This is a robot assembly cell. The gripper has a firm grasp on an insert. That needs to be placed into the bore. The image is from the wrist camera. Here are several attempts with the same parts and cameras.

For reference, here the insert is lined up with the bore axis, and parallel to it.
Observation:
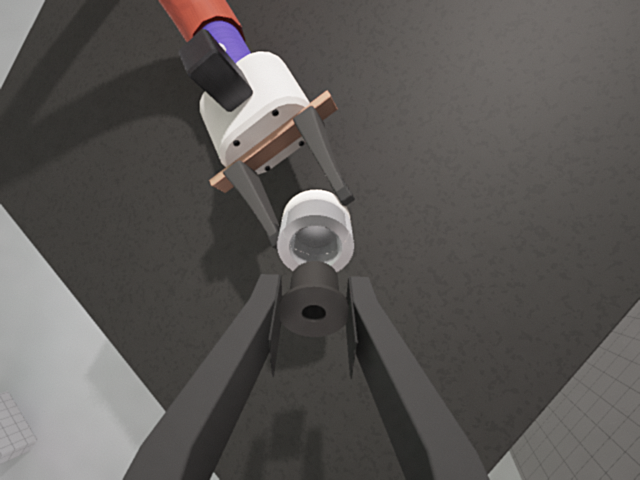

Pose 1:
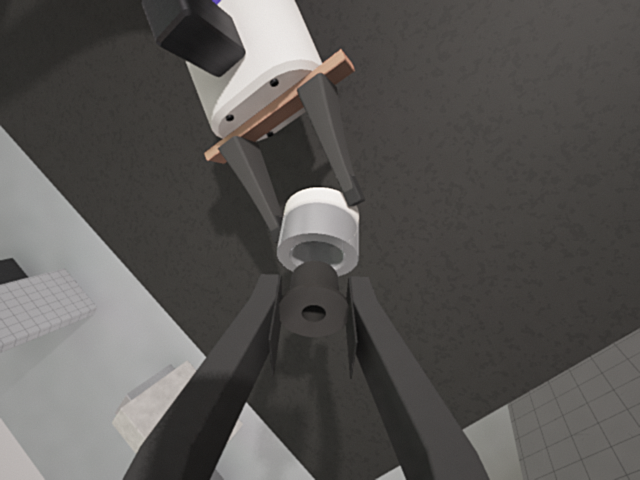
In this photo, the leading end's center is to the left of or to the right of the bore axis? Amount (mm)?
0.3 mm left
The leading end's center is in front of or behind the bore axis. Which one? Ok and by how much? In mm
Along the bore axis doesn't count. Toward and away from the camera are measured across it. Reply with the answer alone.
2.8 mm in front
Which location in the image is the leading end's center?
x=314, y=279
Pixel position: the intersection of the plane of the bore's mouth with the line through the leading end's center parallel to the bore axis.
x=317, y=255
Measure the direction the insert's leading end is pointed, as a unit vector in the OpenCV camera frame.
[0.00, -0.56, 0.83]
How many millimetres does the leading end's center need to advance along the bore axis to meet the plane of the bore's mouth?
15.1 mm

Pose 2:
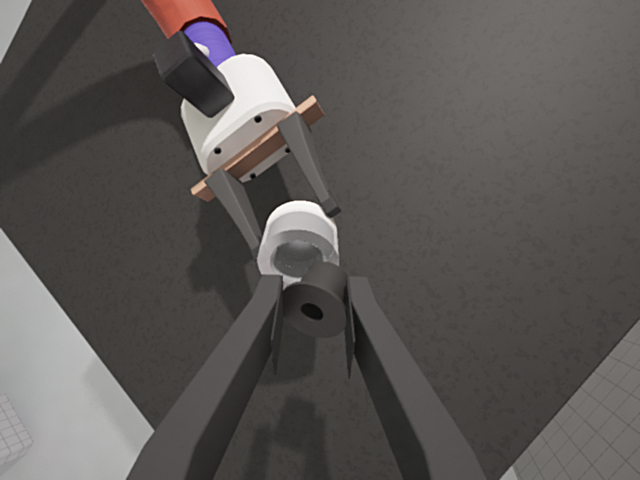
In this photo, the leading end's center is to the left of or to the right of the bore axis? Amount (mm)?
16.1 mm right
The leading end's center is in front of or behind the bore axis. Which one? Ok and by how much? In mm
1.3 mm in front
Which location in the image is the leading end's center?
x=327, y=280
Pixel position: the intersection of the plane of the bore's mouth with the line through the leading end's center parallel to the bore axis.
x=327, y=262
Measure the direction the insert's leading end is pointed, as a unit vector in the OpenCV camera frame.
[0.33, -0.52, 0.79]
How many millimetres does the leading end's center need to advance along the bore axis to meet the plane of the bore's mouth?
14.7 mm

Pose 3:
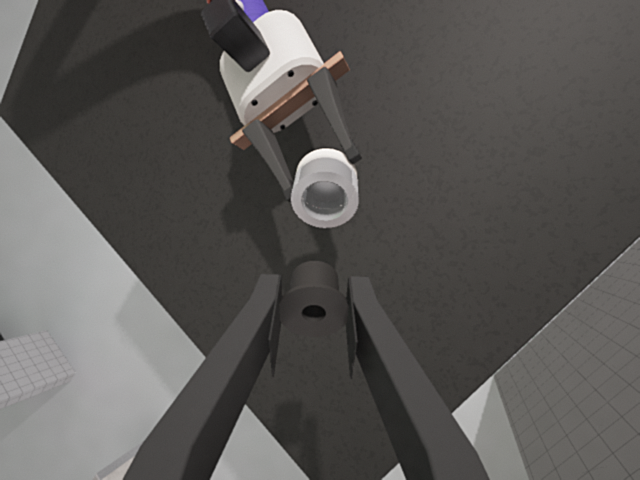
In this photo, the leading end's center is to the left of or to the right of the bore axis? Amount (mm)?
2.0 mm left
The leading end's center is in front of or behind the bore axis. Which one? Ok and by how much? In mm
3.4 mm behind
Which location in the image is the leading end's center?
x=314, y=279
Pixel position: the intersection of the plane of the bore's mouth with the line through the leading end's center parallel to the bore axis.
x=321, y=205
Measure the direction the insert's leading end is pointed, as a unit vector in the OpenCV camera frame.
[0.00, -0.56, 0.83]
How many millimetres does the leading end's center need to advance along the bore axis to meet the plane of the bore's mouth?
66.3 mm

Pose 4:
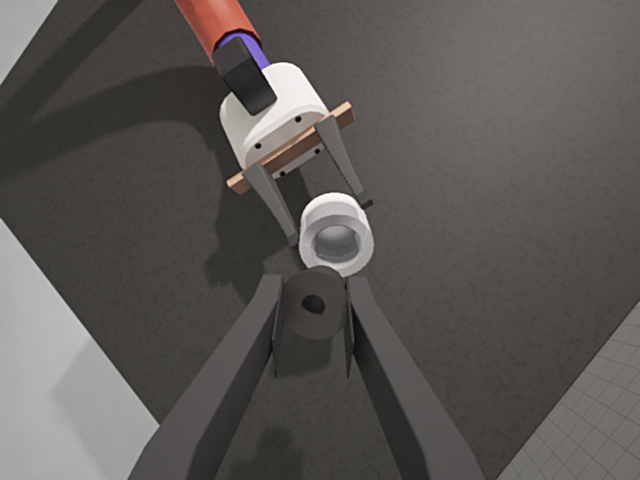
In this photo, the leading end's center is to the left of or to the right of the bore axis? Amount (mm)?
10.0 mm left
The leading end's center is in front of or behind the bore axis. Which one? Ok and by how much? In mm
2.8 mm behind
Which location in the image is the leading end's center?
x=322, y=287
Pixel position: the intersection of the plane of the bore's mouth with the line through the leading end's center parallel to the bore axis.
x=320, y=253
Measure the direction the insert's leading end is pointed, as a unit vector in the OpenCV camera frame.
[0.18, -0.22, 0.96]
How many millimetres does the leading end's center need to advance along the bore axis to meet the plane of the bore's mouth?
32.8 mm

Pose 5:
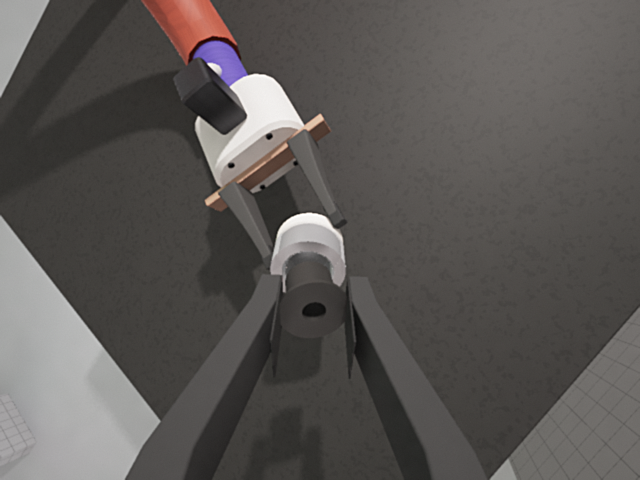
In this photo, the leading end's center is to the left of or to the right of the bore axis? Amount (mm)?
0.6 mm right
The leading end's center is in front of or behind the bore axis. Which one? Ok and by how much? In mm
12.9 mm in front
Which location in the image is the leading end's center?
x=308, y=281
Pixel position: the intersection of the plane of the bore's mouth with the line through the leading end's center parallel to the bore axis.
x=310, y=255
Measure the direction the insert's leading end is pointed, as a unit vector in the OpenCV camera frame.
[-0.14, -0.48, 0.87]
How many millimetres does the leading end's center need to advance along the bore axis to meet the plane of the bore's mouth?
22.6 mm

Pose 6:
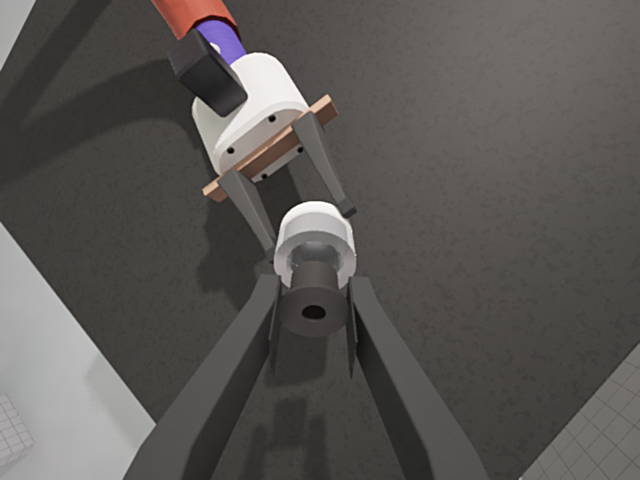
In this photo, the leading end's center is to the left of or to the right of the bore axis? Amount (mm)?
0.0 mm
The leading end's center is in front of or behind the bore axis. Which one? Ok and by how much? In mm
0.0 mm
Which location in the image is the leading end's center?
x=314, y=279
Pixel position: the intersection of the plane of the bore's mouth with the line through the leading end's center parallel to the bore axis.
x=315, y=265
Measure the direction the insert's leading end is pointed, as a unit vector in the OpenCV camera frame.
[0.00, -0.56, 0.83]
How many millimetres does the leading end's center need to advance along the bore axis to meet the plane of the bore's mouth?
11.7 mm

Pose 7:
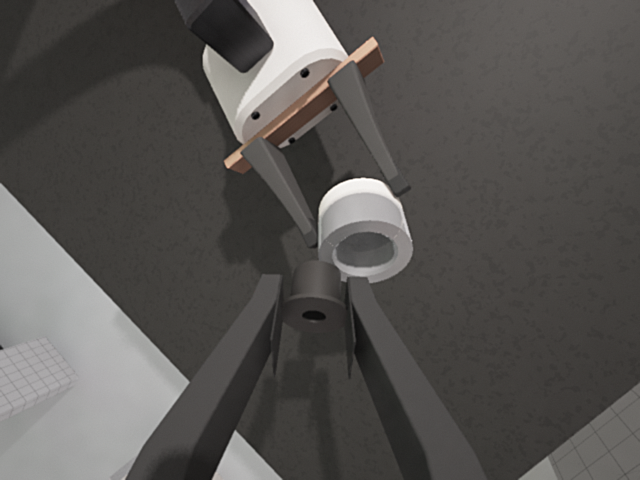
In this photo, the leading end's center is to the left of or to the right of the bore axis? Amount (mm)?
24.2 mm left
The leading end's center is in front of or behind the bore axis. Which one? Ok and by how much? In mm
12.2 mm behind
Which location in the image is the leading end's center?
x=317, y=275
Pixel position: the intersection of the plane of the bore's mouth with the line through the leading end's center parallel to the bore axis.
x=317, y=273
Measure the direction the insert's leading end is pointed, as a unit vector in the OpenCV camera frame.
[0.06, -0.73, 0.68]
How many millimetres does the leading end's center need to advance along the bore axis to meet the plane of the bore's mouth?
1.2 mm
